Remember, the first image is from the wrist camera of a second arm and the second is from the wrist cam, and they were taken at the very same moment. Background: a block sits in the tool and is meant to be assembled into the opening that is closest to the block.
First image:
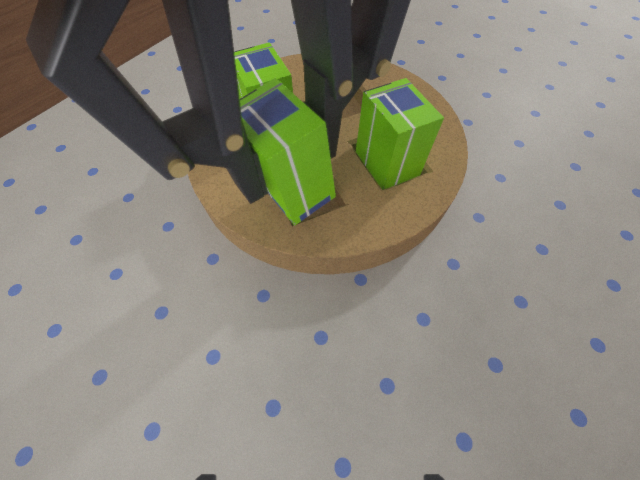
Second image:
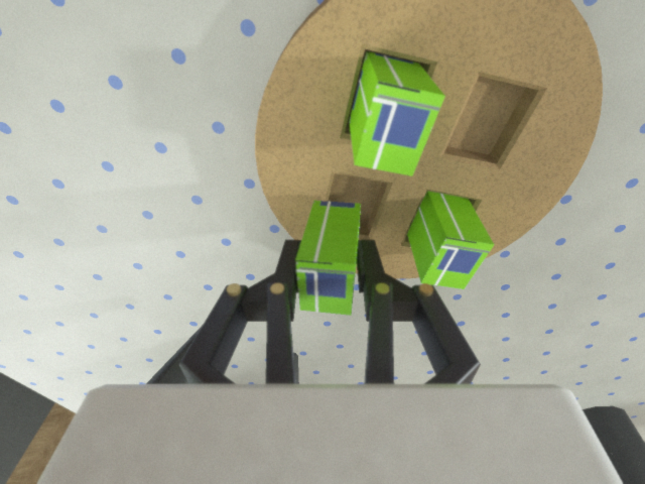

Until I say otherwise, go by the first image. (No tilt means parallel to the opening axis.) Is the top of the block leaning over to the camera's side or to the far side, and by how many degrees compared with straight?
To the camera's side, 3 degrees.
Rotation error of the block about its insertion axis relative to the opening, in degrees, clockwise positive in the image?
-12
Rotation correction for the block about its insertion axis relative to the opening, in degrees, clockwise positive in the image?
+12
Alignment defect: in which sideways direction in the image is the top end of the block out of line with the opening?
Left
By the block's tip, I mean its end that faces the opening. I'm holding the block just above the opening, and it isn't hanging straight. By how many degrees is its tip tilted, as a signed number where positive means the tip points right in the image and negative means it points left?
7°
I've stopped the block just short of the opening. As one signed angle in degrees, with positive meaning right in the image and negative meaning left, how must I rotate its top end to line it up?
7°
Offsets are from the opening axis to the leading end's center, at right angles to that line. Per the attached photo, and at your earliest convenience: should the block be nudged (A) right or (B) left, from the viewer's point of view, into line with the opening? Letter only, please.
A
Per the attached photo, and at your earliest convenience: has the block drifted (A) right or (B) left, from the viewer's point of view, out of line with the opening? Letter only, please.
B
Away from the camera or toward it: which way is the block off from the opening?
toward
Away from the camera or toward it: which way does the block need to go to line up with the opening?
away
